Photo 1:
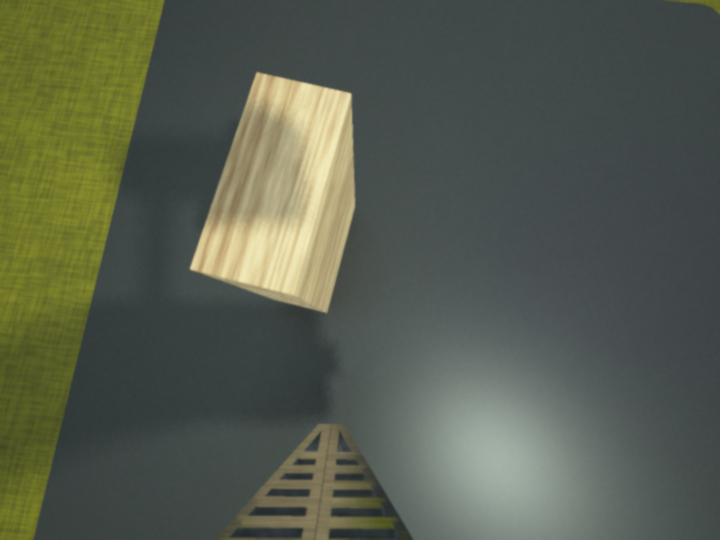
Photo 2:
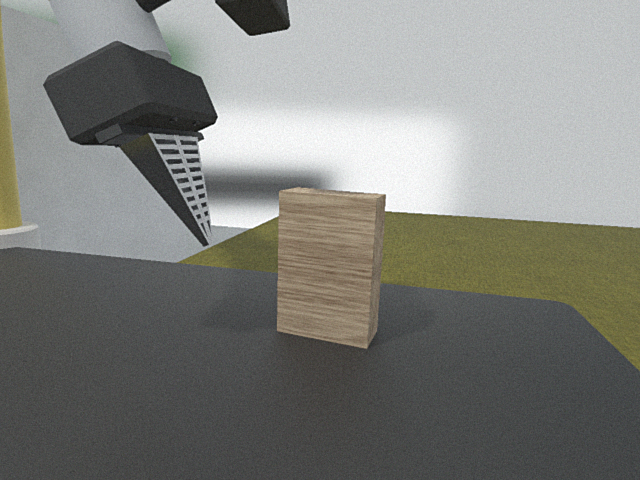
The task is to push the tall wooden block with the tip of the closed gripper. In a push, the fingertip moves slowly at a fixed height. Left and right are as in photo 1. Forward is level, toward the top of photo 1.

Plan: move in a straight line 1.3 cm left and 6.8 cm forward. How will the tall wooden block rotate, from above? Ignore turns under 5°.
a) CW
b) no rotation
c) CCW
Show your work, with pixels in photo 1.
The push goes from (331, 429) to (301, 250).
In photo 1, it goes mostly up.
The center of mass is at (301, 226). Projected to the push's height, it's at (296, 217).
The push's line passes through the center of mass.
Pushing up, through the center of mass, slides it with almost no turn.
Answer: b

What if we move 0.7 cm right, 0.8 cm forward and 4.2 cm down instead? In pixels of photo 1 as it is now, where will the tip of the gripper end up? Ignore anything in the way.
(352, 387)

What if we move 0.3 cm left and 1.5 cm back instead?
(323, 472)
